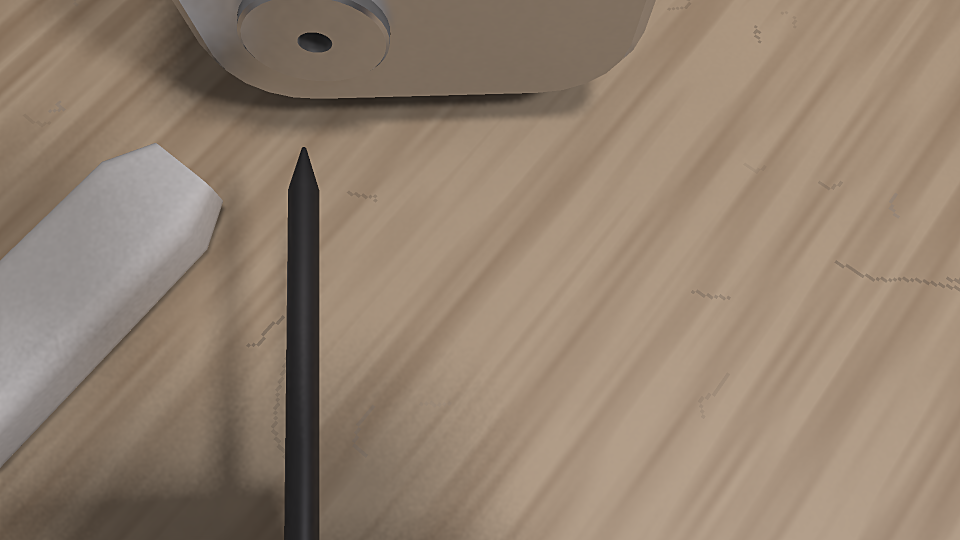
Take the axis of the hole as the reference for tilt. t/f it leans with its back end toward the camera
false

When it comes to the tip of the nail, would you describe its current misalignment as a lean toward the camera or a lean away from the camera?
Toward

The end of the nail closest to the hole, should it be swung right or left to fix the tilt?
It should be swung right.

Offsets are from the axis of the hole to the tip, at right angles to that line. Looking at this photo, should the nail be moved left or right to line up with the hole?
It should be moved right.

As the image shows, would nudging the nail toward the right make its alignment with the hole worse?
No
